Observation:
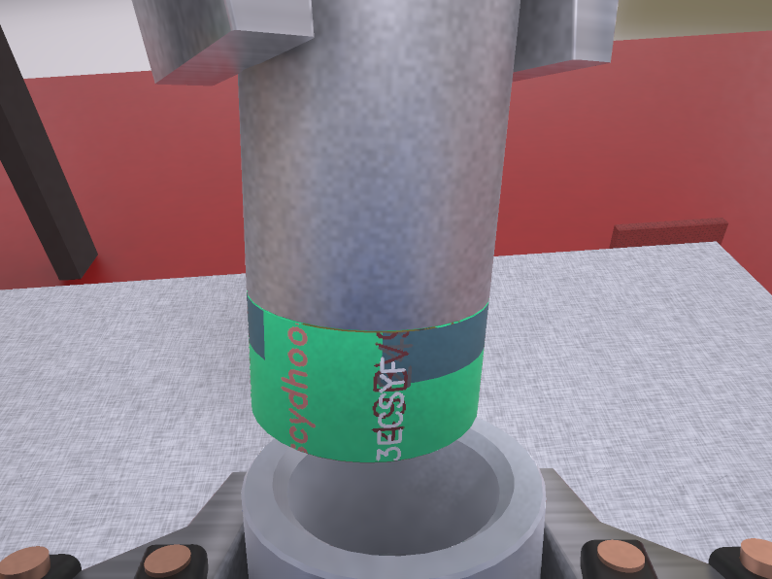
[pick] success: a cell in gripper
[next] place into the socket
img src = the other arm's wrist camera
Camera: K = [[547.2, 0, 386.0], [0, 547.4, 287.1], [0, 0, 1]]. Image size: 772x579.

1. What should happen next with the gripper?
Tilt the cell's rear end 3° left and 3° away from the camera, pivoting on its tip. Shift the cell 3.2 mm right and 1.8 mm away from the camera. Then slide it straight in.
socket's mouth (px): (392, 469)
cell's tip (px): (365, 397)
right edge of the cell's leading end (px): (475, 399)
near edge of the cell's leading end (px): (363, 465)
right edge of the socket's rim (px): (497, 466)
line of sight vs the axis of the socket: 57°
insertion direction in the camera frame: [0.01, 0.97, 0.26]
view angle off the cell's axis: 61°
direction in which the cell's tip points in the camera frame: [-0.04, 0.95, 0.31]
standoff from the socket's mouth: 10.8 mm
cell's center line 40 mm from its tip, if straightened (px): (356, 23)
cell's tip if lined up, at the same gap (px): (392, 389)
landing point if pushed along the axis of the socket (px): (367, 478)
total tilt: 4°
